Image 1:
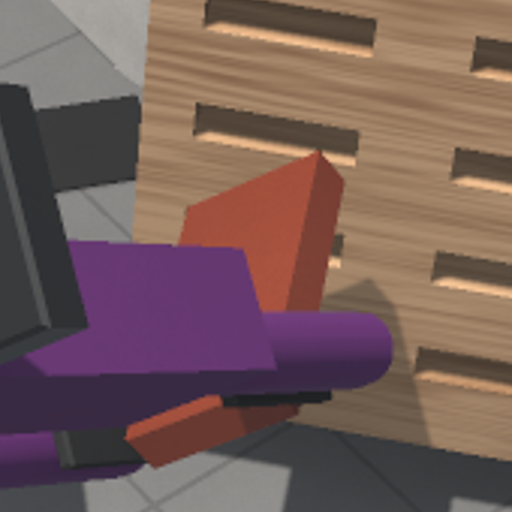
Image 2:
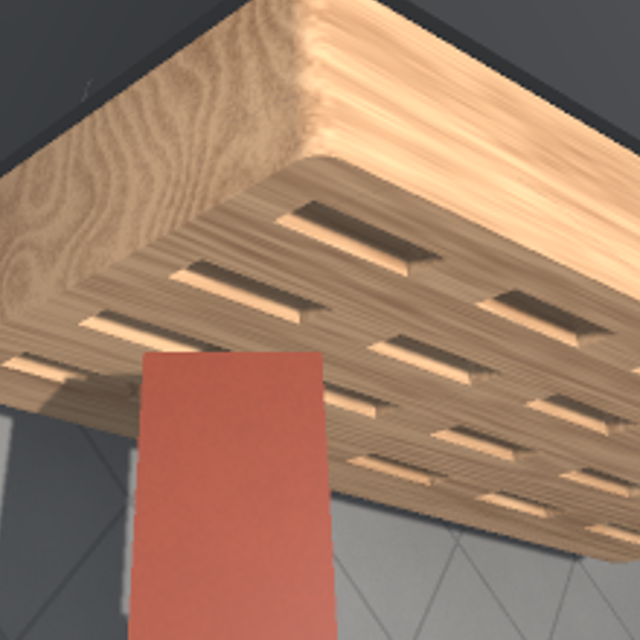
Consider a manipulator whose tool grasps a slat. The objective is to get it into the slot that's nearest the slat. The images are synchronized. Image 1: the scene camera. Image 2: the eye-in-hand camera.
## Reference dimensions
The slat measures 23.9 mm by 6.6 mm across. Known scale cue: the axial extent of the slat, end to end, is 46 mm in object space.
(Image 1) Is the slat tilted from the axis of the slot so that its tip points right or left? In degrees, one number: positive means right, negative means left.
0.0

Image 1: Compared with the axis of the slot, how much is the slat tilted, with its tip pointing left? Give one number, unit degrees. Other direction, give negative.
0.0

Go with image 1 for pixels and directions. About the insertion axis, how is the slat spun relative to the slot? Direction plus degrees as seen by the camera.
CCW 40.9°

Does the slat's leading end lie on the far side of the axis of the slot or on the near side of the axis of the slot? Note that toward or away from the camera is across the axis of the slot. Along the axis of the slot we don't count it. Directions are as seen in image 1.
far side

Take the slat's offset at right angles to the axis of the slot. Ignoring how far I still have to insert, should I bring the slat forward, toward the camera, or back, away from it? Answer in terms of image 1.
I should bring it forward.
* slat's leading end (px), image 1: [266, 193]
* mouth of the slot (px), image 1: [275, 134]
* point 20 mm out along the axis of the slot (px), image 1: [253, 227]
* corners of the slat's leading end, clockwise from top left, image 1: [188, 206], [319, 149], [345, 179], [214, 235]
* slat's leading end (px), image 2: [232, 360]
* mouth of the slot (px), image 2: [253, 293]
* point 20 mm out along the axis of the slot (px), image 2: [255, 445]
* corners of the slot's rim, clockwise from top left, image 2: [167, 276], [201, 259], [333, 309], [299, 324]
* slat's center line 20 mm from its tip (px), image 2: [232, 522]
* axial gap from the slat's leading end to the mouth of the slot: 0.008 m
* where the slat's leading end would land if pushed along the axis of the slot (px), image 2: [232, 303]
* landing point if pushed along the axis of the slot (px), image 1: [274, 157]
